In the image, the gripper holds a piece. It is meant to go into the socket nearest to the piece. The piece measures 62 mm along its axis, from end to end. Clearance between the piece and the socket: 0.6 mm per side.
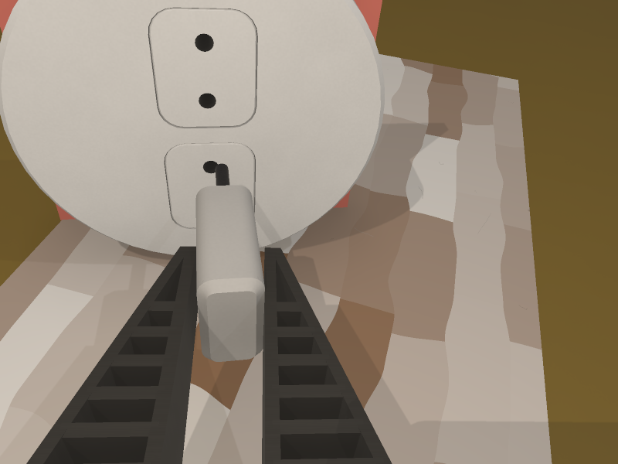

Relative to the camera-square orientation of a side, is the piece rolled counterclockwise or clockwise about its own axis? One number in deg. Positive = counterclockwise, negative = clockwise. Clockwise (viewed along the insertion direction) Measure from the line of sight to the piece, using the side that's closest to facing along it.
-2
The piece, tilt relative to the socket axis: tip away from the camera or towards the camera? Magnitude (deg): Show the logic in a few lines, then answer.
Tip at [222, 191]
50 mm back along its center line: [230, 294]
If it were straight, that would be at [230, 301]
The difference has a component of 6.8 px towards the camera
At about 2.31 px/mm, that's 6.8 / 2.31 = 2.9 mm
Its back end leans asin(2.9 / 50) = 3° that way, so its tip points away from the camera
=> 3 degrees away
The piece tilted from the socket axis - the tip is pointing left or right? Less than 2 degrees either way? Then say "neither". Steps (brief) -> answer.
Tip at [222, 191]
50 mm back along its center line: [230, 294]
If it were straight, that would be at [230, 301]
The difference has a component of 0.0 px right
At about 3.6 px/mm, that's 0.0 / 3.6 = 0.0 mm
Its back end leans asin(0.0 / 50) = 0° that way
=> neither
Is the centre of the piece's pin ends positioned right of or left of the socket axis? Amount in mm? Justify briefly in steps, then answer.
Tip at [222, 191], socket at [212, 188]
Gap along the axis ≈ 6.8 mm
Pushed straight in, it lands at [221, 179]
Its miss has a component of 10.2 px right
Scale that way ≈ 2.81 px/mm
Offset = 10.2 / 2.81 = 3.6 mm
=> 3.6 mm right
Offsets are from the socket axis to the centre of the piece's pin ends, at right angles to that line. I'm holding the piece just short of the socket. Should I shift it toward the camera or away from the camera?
I should shift it away from the camera.
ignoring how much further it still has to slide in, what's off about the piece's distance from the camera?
it's too close
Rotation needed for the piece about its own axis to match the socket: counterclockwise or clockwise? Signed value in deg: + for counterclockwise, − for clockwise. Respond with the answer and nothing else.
0
